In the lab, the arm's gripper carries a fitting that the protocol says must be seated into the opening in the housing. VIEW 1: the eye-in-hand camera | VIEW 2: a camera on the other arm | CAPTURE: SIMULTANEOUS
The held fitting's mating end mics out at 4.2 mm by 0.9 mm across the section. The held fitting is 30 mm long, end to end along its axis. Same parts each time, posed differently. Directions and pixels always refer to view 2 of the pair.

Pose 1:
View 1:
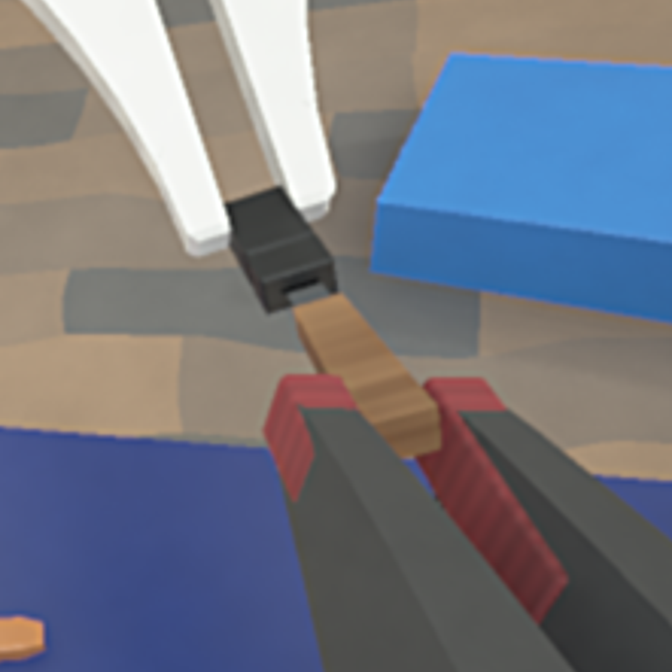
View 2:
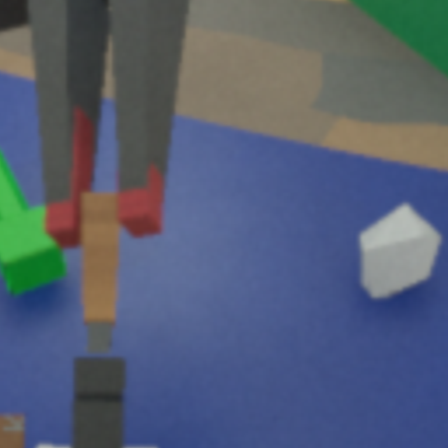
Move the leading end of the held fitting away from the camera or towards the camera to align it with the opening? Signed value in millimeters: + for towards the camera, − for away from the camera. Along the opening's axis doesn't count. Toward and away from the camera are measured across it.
-0.1

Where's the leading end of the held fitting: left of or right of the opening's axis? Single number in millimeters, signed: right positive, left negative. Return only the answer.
-0.2

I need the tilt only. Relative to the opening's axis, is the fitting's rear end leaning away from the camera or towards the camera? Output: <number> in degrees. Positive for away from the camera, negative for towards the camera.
0

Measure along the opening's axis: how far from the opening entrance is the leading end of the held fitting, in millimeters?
1.2 mm

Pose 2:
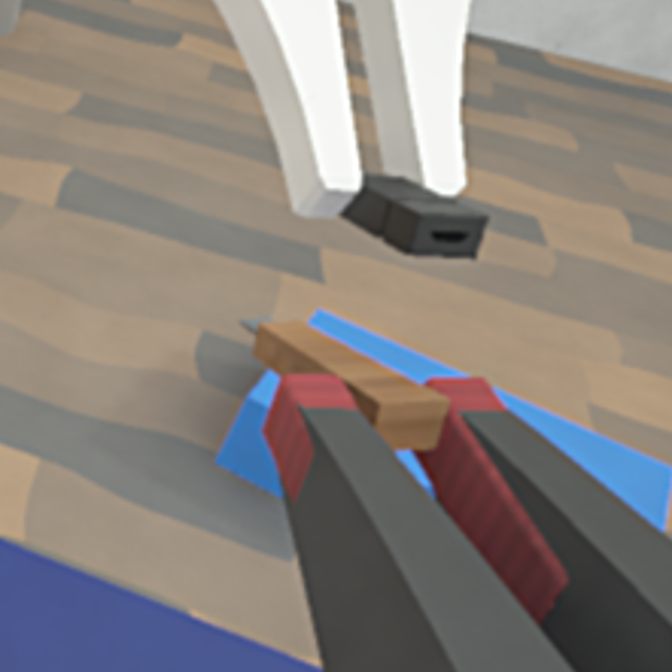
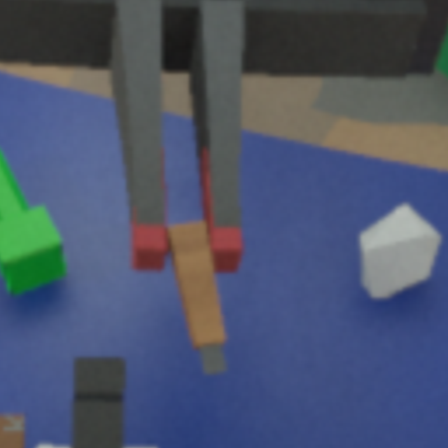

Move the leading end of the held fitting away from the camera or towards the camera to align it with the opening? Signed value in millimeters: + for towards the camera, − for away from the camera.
13.0

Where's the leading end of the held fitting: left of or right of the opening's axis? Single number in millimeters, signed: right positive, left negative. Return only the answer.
20.4

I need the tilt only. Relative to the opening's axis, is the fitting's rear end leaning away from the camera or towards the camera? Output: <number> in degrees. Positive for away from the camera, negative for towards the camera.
-1

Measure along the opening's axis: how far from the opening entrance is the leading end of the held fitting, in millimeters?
0.5 mm

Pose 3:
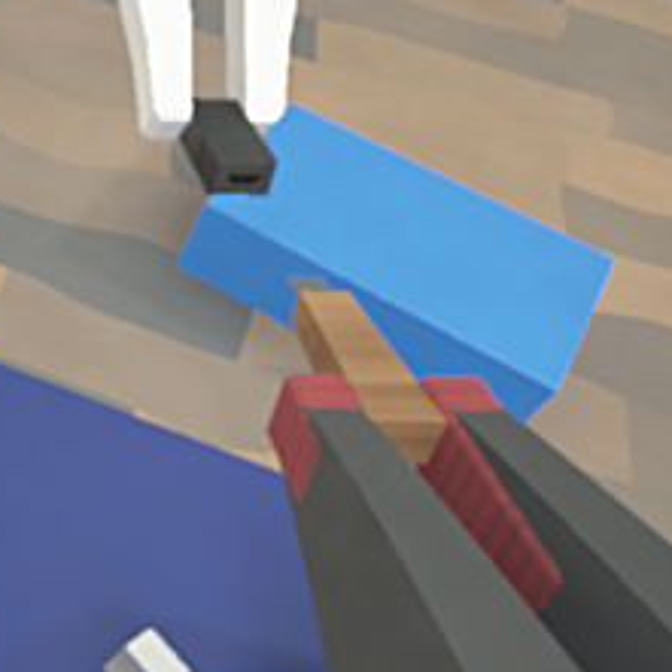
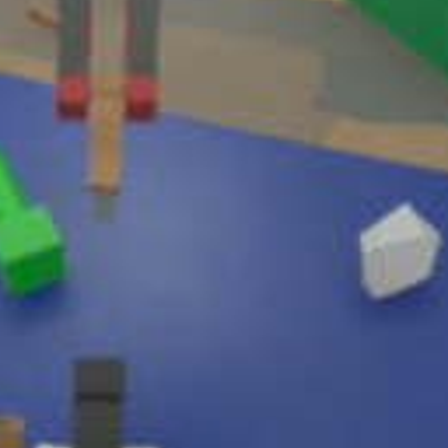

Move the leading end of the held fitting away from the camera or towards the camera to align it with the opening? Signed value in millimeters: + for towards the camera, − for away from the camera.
-0.1

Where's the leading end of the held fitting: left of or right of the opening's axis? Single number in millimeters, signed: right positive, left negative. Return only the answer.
0.0

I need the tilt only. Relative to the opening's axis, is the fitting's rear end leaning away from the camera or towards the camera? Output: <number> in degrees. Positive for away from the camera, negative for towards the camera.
0

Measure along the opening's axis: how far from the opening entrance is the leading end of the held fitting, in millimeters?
27.4 mm

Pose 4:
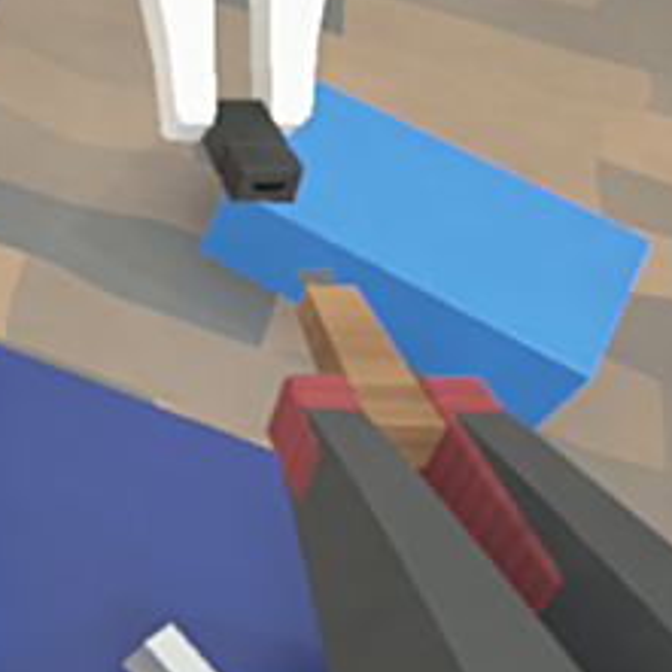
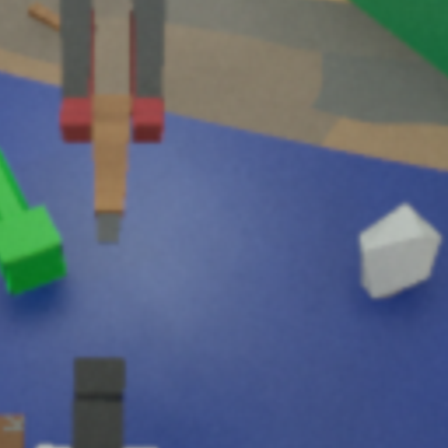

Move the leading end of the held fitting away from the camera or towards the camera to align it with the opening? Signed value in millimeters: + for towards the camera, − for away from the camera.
-0.6

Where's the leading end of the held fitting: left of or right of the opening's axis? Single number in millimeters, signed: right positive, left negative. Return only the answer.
1.0

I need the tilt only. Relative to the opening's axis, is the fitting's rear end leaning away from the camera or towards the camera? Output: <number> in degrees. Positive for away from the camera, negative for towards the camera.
1

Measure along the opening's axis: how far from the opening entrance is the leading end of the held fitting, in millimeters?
22.4 mm

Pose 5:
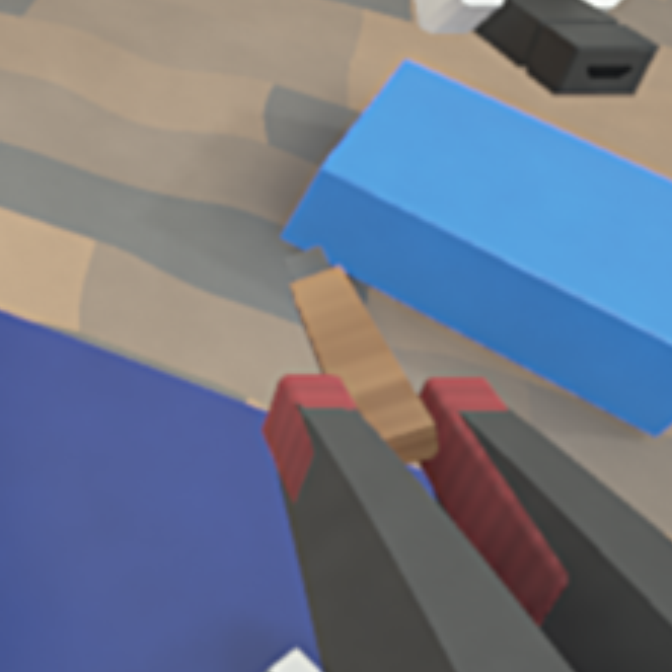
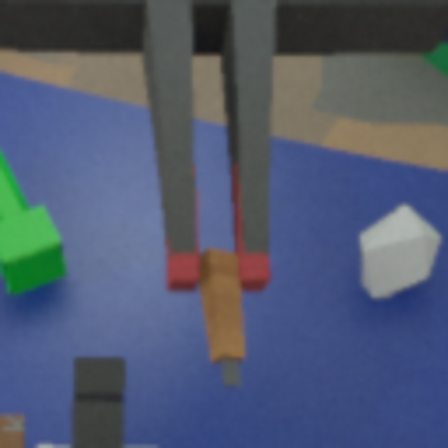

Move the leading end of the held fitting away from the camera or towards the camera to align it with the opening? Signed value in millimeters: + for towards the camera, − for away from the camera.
23.8

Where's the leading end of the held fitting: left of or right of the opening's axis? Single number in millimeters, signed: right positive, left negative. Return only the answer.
23.8

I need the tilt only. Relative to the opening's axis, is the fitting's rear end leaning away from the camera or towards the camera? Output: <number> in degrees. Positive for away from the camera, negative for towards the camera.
9

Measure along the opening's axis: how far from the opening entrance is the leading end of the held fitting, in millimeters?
0.3 mm

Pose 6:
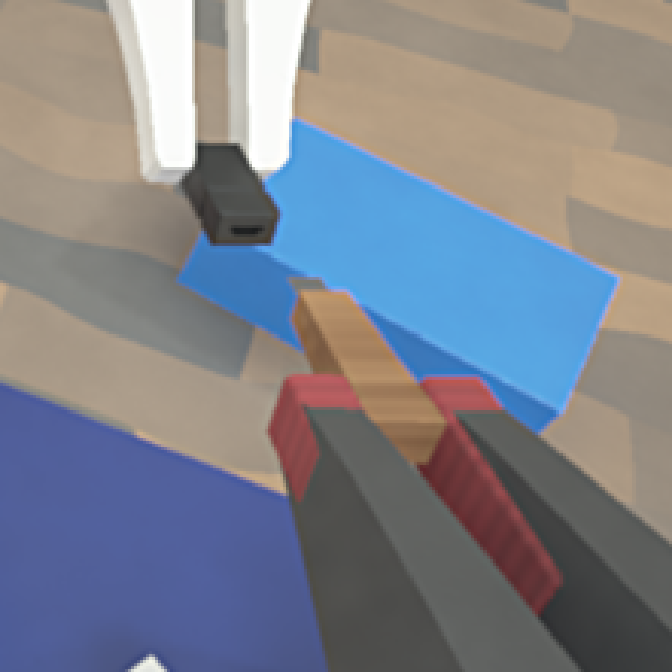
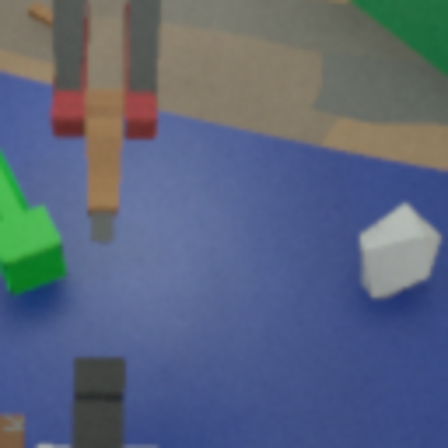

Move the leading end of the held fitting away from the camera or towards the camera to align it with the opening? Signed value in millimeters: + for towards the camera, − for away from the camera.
-4.9

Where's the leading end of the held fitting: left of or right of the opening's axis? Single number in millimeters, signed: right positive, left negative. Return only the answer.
-0.1

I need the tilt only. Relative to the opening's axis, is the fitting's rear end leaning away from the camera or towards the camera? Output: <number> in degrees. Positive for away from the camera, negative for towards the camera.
0

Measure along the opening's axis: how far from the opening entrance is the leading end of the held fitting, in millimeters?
20.8 mm
